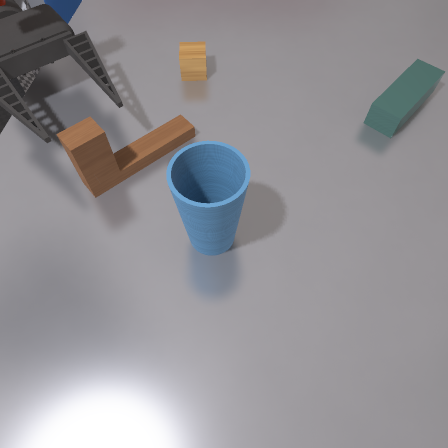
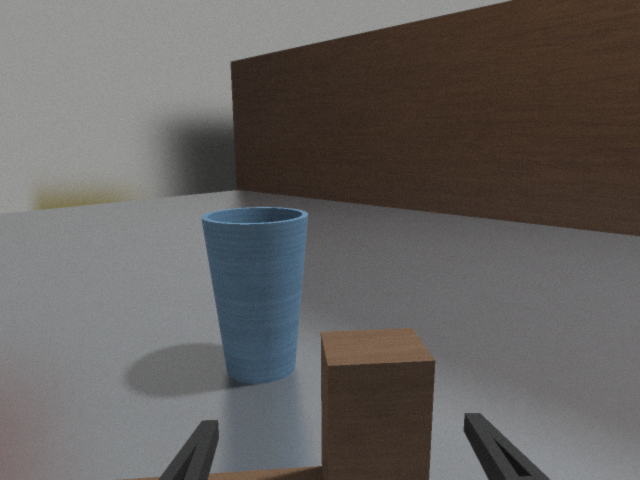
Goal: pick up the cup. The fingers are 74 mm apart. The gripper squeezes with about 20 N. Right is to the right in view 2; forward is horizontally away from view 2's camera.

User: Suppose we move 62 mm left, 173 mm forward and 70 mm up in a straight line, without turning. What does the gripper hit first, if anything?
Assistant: The stepped block
